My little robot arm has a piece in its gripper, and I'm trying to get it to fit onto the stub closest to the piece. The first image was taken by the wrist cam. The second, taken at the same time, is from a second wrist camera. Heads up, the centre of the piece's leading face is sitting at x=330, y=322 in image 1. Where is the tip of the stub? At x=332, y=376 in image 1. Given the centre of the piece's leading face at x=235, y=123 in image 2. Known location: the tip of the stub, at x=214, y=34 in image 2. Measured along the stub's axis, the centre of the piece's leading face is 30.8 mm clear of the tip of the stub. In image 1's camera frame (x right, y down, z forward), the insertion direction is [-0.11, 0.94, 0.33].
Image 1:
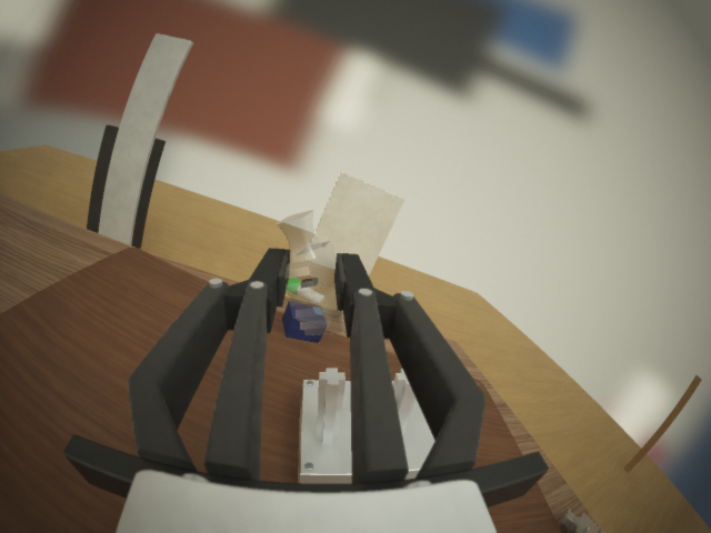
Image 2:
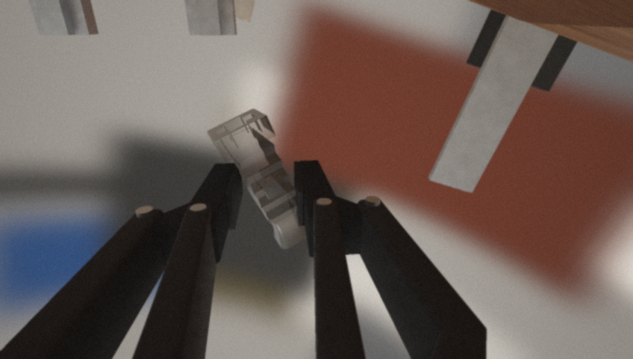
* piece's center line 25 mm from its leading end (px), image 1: x=315, y=278
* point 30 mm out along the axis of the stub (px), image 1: x=337, y=329
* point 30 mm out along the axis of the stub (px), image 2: x=224, y=125
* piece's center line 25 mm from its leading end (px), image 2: x=263, y=178
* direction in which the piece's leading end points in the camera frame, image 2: [-0.35, -0.82, -0.45]
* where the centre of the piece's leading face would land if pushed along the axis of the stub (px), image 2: x=226, y=34
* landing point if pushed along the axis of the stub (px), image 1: x=326, y=369

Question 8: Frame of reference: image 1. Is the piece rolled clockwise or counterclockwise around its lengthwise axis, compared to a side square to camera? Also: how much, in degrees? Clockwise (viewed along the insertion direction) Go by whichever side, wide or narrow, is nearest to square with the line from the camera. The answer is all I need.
26 deg clockwise

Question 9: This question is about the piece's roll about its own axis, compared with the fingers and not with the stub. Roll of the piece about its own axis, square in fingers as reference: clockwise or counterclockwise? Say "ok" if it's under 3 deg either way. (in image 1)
clockwise

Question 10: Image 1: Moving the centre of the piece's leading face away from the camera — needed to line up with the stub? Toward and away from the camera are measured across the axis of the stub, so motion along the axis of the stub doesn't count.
no

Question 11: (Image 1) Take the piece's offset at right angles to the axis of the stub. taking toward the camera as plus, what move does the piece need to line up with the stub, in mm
+5.3 mm

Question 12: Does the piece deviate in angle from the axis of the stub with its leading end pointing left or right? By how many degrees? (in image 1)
21 deg right

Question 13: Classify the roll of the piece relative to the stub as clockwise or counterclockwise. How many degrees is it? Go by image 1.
18 deg clockwise

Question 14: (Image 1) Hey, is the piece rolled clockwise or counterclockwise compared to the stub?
clockwise

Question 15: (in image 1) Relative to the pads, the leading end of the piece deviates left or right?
right

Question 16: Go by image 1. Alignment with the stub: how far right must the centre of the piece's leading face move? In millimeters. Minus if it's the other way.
3.7

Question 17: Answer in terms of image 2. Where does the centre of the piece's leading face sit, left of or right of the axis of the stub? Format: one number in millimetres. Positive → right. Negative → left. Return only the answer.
4.0
